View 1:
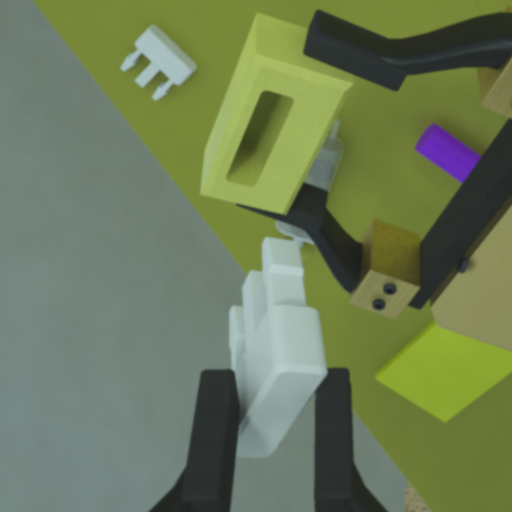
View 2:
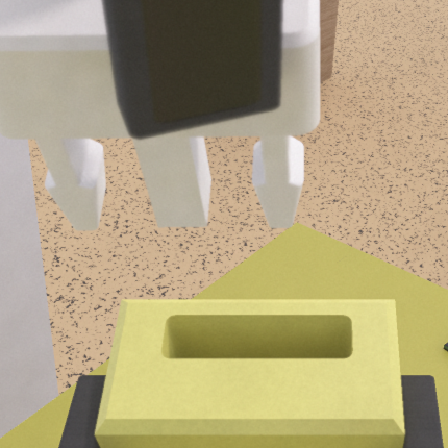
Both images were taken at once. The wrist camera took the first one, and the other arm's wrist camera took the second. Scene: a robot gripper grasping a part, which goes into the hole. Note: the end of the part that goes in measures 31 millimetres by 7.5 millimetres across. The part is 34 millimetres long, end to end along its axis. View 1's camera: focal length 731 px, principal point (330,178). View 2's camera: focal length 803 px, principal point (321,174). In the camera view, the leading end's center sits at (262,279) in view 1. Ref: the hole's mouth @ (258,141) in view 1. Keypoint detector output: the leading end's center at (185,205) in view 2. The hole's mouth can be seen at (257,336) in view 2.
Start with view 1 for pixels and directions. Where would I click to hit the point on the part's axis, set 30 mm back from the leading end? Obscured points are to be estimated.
(272,400)

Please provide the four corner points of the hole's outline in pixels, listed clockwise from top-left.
(262,88), (295,98), (254,187), (224,180)

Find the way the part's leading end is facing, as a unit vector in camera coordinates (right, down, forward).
[-0.13, -0.70, 0.70]

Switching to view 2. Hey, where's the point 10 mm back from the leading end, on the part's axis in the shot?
(174,157)

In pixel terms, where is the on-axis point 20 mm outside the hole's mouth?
(250,266)

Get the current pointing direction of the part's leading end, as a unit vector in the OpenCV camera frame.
[0.00, 0.61, 0.79]

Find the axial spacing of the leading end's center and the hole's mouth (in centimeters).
3.89 cm

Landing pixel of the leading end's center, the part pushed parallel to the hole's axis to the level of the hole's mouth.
(215,356)

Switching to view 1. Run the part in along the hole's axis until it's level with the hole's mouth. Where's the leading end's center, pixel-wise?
(263,164)

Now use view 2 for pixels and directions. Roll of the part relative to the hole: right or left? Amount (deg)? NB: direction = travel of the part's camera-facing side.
Right, 1 deg

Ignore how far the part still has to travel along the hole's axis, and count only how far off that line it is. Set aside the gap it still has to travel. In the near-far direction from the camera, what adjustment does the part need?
Move it farther from the camera.

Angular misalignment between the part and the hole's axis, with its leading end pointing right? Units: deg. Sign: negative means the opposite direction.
+1

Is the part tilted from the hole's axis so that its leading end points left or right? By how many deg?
Right, 1 deg

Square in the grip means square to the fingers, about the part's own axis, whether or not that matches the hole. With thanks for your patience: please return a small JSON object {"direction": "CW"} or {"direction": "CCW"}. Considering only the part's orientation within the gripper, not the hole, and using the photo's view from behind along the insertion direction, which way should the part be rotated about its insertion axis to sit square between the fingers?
{"direction": "CCW"}

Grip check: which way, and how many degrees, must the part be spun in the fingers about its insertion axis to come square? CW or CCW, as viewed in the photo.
CCW 22°

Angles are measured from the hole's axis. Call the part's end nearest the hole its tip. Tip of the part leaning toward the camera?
No

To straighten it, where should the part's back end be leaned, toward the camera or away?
It should be leaned away from the camera.
